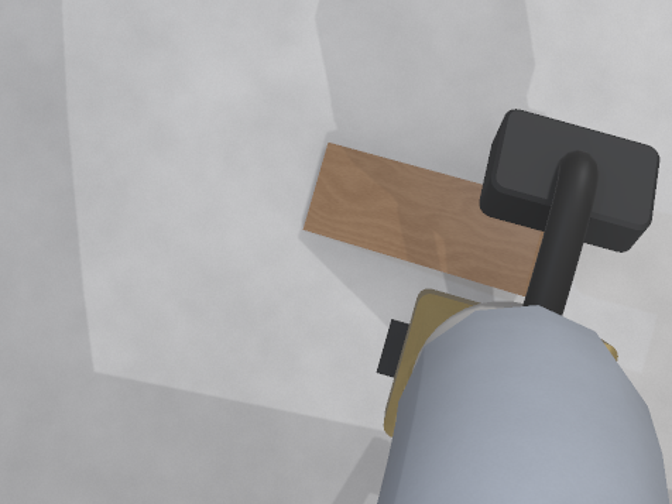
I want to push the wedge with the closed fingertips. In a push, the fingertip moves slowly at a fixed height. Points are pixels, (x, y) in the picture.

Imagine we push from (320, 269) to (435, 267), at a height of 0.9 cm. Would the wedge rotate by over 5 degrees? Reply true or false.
false
